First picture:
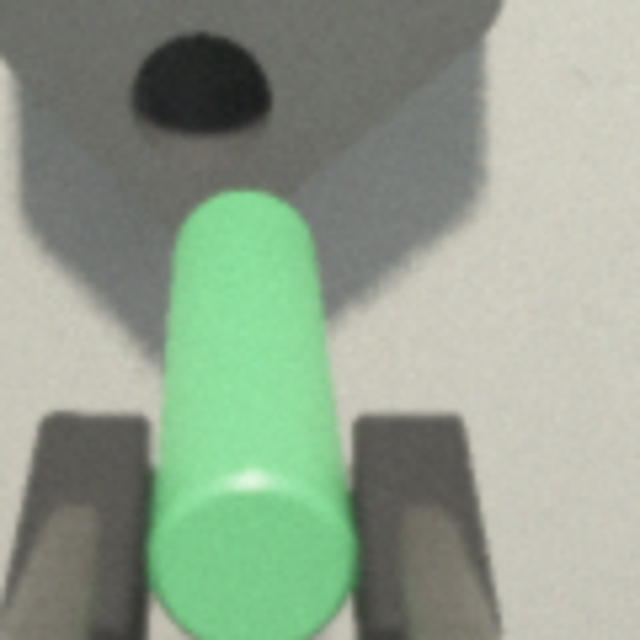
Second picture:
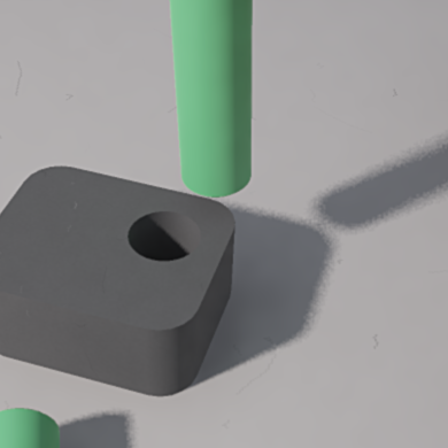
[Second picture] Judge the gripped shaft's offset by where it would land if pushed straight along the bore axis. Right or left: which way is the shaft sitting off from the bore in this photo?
right
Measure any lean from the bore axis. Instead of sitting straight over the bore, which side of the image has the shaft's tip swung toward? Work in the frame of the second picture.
Right
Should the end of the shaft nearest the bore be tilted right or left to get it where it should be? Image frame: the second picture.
left
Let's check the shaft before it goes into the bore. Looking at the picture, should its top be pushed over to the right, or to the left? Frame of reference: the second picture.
Right
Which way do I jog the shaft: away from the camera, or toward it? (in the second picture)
toward
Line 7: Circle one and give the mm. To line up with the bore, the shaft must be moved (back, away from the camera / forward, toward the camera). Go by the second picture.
Forward, toward the camera, 13.1 mm
